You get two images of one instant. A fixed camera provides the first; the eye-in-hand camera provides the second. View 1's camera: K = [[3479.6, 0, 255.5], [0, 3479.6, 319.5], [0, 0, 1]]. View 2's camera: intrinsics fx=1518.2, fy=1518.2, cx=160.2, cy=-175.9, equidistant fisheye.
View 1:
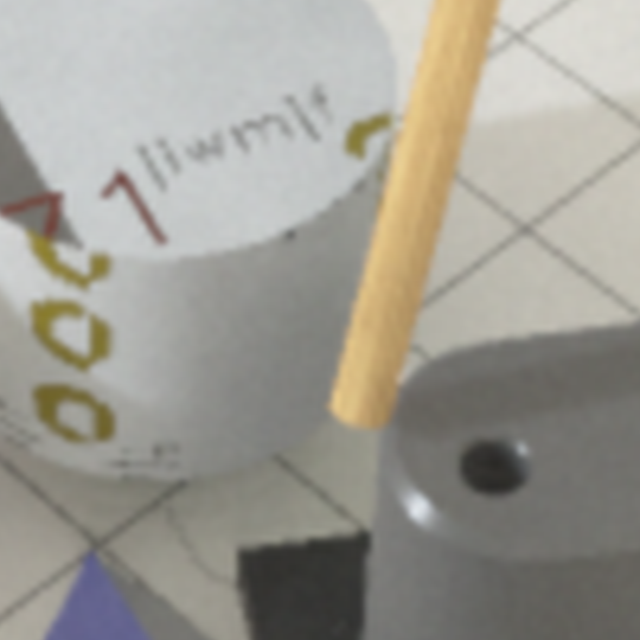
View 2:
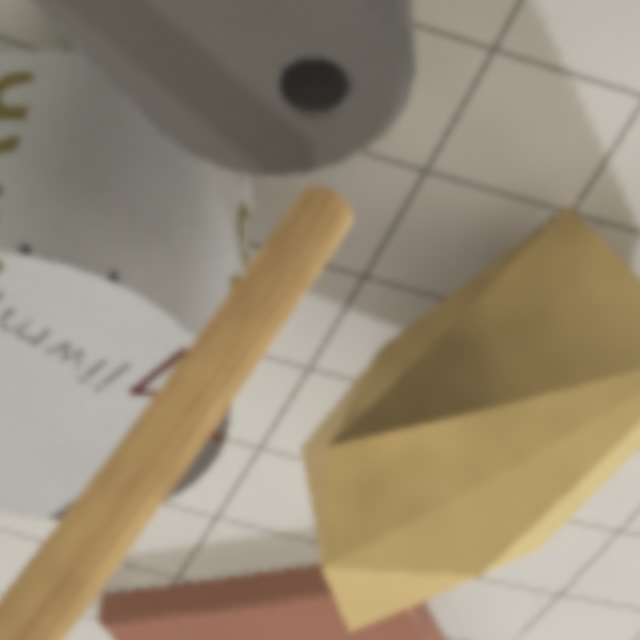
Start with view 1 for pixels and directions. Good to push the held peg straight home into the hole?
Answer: Not yet. Swing the held peg's back end 8° left and 21° towards the camera, pivoting on its tip. Shift the held peg 10.5 mm right and 2.6 mm towards the camera. Then push it straight in.
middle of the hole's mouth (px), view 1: [494, 465]
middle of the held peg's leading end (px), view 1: [360, 411]
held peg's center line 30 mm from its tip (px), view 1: [451, 61]
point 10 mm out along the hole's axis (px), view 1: [504, 381]
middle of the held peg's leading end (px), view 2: [324, 209]
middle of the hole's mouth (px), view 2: [313, 88]
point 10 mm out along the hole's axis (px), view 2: [307, 178]
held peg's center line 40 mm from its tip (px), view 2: [49, 595]
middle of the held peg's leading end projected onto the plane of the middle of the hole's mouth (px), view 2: [325, 195]
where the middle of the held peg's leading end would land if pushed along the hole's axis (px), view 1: [359, 424]
